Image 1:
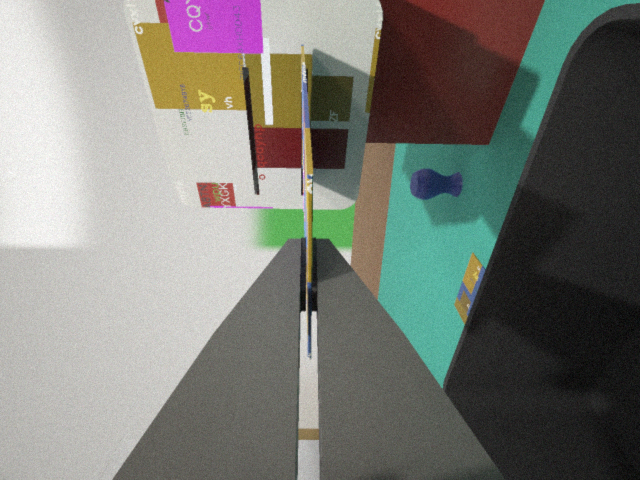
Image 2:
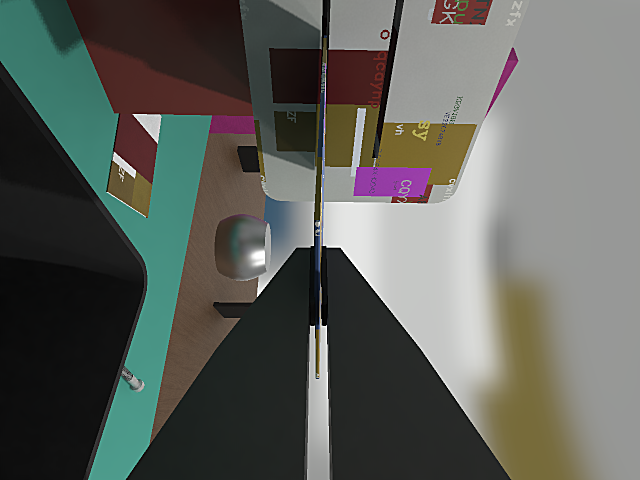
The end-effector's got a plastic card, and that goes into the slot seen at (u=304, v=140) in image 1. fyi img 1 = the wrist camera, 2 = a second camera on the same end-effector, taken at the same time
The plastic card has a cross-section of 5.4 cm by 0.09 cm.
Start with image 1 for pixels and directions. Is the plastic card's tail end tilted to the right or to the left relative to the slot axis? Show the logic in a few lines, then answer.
Tip at (303, 120)
50 mm back along its center line: (305, 190)
If it were straight, that would be at (301, 187)
The difference has a component of 4.9 px to the right
At about 3.55 px/mm, that's 4.9 / 3.55 = 1.4 mm
Its tail end leans asin(1.4 / 50) = 2° that way, so its tip points to the left
=> Right
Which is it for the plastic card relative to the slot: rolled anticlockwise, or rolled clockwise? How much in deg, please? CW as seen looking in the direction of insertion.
1° anticlockwise
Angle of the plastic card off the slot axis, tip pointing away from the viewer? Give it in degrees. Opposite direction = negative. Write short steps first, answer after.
If it were straight, the plastic card would be seen about 21° from end-on
It's seen about 22° from end-on
Its tail end leans 22 - 21 = 1° away from the viewer, so its tip points toward the viewer
=> -1
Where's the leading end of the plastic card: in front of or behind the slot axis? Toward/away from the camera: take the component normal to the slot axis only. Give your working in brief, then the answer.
Image 1: tip at (303, 120), slot at (304, 140)
Image 2: tip at (324, 116), slot at (323, 90)
Let g be the gap along the axis, d the offset away from image 1's camera, and s the offset to the right in image 1
s ≈ -0.6 mm
In image 1 it looks -7.5 mm out along the axis: 0.41 g + 0.91 d = -7.5
In image 2 it looks 9.0 mm out along the axis: 0.41 g - 0.91 d - 0.06 s = 9.0
Solving: g = 1.8 mm, d = -9.0 mm
=> In front
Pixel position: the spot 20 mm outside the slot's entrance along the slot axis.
(303, 162)
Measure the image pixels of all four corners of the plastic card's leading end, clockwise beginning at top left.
(301, 48), (303, 48), (304, 175), (302, 175)
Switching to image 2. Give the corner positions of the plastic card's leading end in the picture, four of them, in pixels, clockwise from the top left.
(323, 39), (326, 40), (324, 174), (322, 174)
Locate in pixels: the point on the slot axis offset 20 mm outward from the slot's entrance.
(324, 118)
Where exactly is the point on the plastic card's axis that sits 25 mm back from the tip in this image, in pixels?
(323, 153)
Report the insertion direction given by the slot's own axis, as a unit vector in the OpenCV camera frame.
[0.00, -0.73, 0.69]
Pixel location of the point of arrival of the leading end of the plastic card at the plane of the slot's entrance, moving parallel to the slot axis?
(324, 114)
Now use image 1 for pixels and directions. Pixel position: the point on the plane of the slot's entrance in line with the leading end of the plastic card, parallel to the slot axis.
(303, 118)
